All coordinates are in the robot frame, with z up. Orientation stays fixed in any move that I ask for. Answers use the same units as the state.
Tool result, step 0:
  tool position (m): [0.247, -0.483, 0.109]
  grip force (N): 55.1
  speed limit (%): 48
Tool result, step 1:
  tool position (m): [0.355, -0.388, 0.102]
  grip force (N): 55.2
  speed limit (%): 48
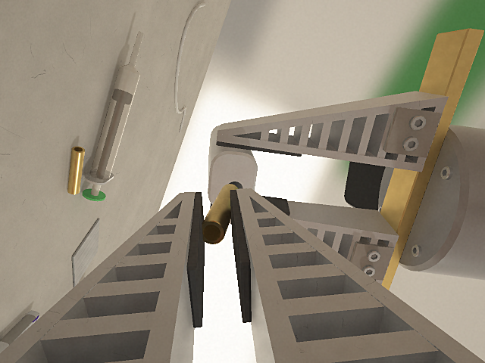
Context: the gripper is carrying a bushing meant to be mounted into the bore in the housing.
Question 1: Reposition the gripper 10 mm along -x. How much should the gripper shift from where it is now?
[-0.010, 0.000, 0.000]
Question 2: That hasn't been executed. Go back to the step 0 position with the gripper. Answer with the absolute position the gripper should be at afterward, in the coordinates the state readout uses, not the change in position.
[0.247, -0.483, 0.109]
